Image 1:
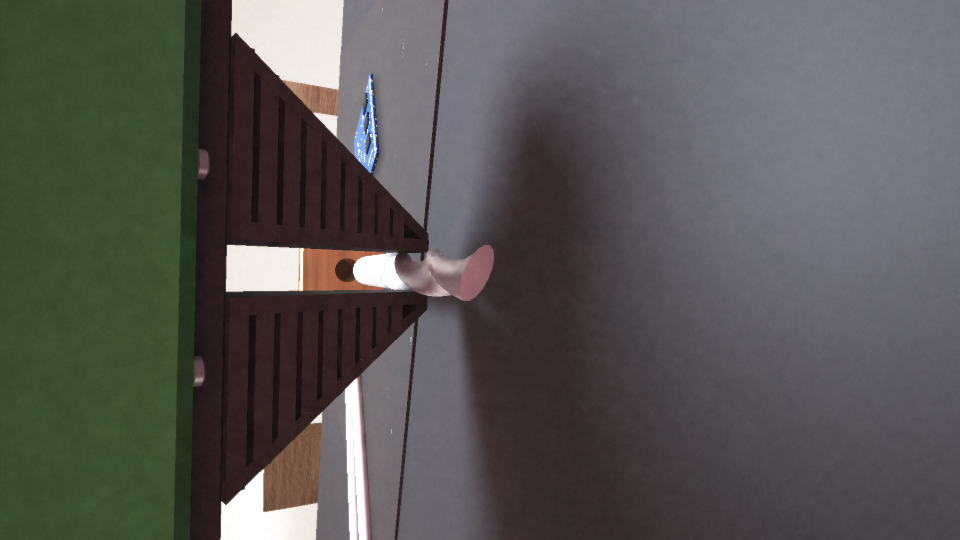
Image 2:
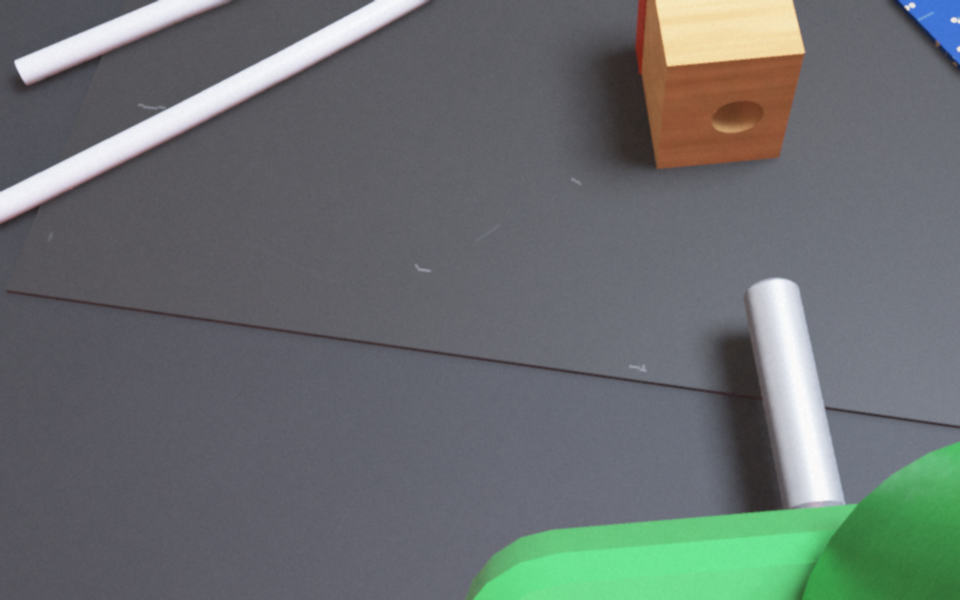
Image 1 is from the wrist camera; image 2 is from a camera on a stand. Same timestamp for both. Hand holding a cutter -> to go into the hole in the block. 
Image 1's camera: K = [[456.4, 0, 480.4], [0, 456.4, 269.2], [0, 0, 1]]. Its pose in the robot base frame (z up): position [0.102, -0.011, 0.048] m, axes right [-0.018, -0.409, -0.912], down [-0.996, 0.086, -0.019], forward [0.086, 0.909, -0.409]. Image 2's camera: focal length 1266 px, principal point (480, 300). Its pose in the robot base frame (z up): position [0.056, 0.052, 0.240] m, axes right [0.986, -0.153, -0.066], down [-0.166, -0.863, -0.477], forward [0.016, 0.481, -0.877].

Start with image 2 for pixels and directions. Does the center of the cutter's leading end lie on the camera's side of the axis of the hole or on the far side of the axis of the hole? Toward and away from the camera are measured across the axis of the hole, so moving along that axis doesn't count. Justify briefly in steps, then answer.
Leading end at (770, 288), hole at (737, 116)
Gap along the axis ≈ 41.3 mm
Pushed straight in, it lands at (736, 121)
Its miss has a component of 4.6 px away from the camera
Scale that way ≈ 2.69 px/mm
Offset = 4.6 / 2.69 = 1.7 mm
So: Far side
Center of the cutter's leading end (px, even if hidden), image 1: (367, 270)
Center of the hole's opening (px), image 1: (347, 270)
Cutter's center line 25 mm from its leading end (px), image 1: (381, 270)
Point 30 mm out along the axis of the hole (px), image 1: (357, 270)
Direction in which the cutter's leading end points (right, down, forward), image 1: [-0.41, 0.00, 0.91]
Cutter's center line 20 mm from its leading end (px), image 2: (788, 379)
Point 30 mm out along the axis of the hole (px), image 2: (761, 236)
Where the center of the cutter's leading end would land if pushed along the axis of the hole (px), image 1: (351, 270)
